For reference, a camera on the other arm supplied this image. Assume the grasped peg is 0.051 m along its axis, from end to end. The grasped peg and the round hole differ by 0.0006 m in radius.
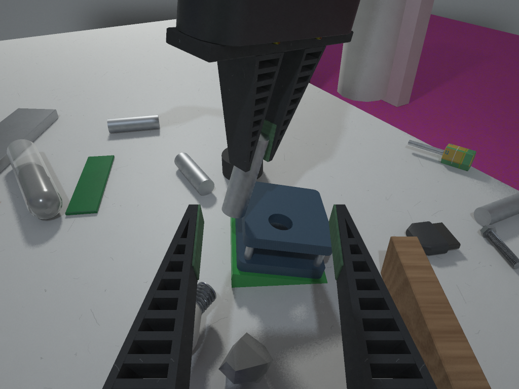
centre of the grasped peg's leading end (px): (233, 211)
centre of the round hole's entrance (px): (280, 221)
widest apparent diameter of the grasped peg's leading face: 24 px
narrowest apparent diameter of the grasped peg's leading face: 13 px
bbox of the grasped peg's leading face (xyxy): [221, 204, 245, 218]
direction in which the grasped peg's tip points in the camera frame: [-0.28, 0.83, 0.49]
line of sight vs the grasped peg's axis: 57 deg
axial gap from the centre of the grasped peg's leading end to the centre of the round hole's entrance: 4.9 mm
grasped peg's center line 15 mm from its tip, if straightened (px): (237, 191)
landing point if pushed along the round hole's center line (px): (232, 217)

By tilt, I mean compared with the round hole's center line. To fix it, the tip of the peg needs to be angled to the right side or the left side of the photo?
It needs to be angled to the right side.

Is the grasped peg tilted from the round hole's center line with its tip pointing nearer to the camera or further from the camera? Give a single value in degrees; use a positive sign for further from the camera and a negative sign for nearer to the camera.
-5

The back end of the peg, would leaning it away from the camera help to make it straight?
No

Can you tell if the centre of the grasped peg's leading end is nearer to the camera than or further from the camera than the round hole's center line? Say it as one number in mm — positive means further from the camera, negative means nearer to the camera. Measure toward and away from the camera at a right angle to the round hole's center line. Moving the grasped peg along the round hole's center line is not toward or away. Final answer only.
-8.4

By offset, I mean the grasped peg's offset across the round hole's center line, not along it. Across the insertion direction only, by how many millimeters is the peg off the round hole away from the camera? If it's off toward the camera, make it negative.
-8.4 mm
